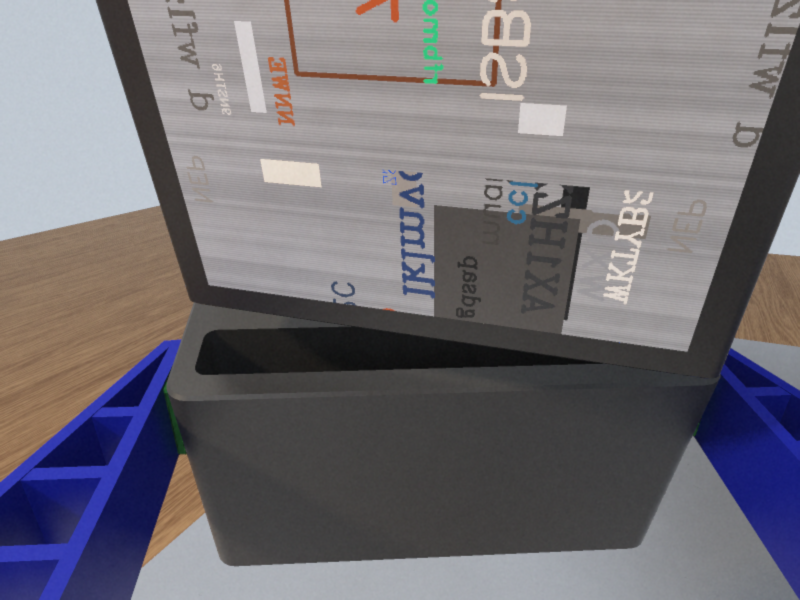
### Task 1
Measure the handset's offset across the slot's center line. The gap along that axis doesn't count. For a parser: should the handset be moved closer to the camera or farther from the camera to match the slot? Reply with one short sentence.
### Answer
It should be moved farther from the camera.

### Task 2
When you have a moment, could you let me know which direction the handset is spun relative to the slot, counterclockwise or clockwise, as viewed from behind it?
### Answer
Clockwise

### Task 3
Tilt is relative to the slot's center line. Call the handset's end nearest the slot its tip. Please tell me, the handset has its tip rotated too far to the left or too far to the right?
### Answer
Too far to the right.

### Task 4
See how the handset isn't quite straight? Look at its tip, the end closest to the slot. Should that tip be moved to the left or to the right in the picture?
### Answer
Left

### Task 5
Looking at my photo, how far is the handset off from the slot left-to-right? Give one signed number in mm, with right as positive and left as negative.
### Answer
+1 mm
